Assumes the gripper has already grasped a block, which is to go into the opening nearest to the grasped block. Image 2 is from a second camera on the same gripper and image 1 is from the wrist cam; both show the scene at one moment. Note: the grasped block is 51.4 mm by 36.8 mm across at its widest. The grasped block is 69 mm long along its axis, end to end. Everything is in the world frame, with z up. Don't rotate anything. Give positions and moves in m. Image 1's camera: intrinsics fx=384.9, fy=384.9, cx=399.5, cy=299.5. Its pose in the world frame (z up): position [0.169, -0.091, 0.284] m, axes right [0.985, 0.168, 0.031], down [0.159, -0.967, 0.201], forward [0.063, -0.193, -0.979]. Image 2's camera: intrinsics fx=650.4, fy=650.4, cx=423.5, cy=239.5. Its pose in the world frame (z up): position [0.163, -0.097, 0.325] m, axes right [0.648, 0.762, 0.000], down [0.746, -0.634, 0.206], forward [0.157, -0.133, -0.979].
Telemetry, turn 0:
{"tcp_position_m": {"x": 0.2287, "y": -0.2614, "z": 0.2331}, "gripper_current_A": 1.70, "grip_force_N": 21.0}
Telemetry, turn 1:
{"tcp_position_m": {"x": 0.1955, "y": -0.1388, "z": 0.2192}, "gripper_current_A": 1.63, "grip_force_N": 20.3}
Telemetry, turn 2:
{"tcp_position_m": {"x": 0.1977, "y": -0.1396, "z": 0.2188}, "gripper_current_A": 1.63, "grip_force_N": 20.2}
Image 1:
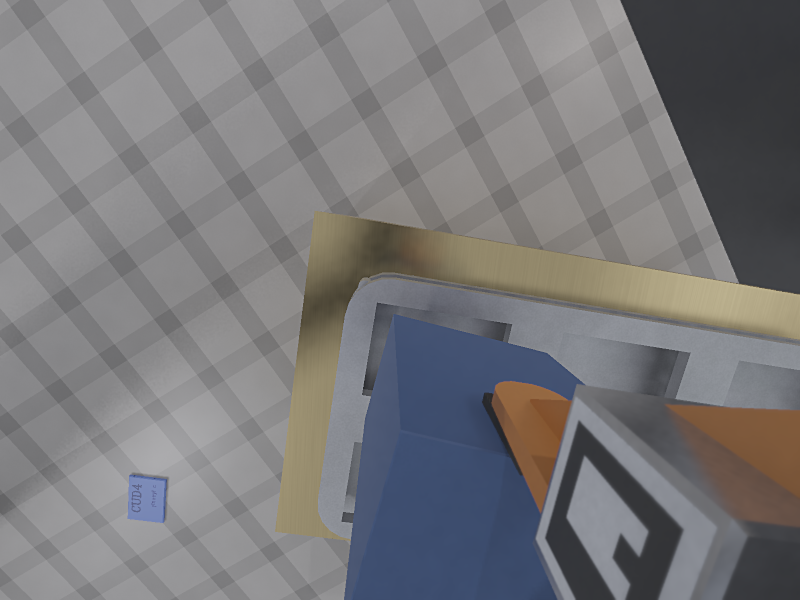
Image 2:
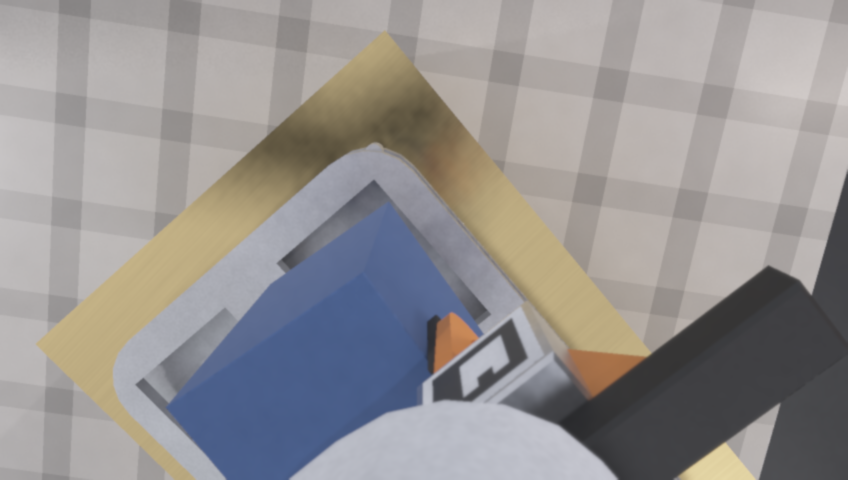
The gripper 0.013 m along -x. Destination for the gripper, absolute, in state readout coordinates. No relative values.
{"x": 0.1847, "y": -0.1396, "z": 0.2188}
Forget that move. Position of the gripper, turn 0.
{"x": 0.2287, "y": -0.2614, "z": 0.2331}
